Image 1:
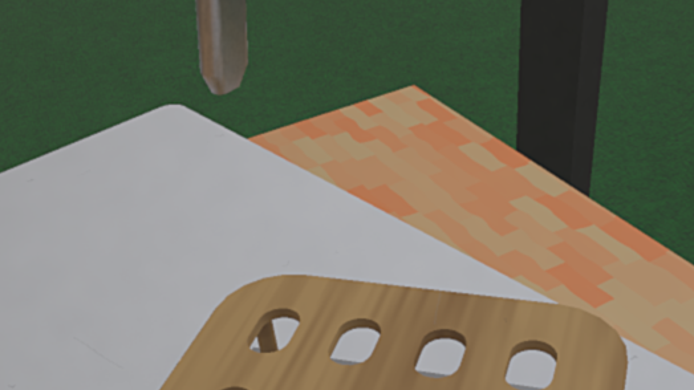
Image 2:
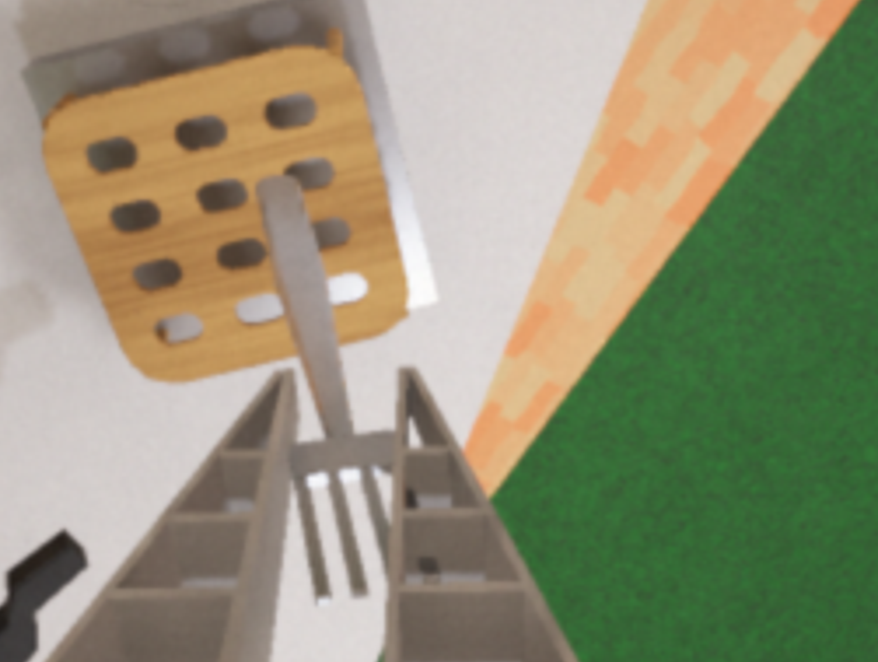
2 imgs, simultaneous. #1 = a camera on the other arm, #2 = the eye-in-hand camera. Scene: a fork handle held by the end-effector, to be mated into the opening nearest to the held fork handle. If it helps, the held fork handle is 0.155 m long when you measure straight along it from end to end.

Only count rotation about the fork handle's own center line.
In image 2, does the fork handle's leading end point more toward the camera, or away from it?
away
